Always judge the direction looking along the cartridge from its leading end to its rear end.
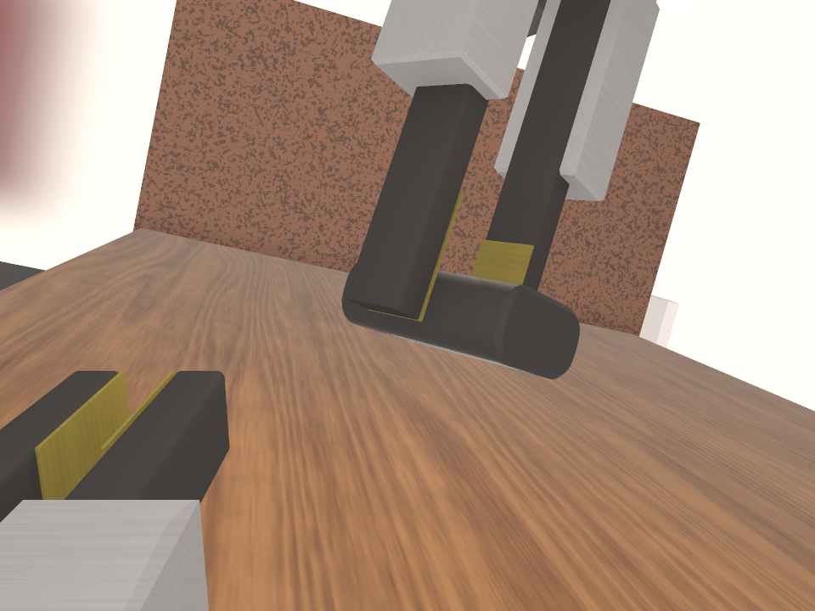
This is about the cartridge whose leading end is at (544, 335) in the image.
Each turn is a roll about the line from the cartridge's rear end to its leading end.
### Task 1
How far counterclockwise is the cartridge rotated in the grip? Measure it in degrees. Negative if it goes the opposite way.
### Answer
4
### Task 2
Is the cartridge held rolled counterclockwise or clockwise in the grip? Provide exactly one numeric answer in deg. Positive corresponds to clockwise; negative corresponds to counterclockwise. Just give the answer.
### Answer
-4
